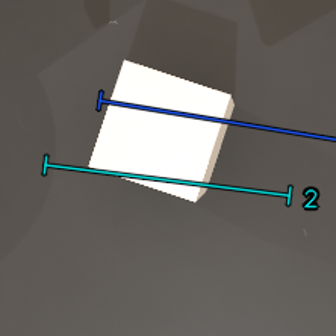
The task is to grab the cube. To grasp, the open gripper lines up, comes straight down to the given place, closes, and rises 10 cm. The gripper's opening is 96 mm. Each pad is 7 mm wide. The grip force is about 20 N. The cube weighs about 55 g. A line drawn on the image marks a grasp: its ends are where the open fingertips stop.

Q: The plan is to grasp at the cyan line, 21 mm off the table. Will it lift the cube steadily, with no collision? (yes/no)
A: yes
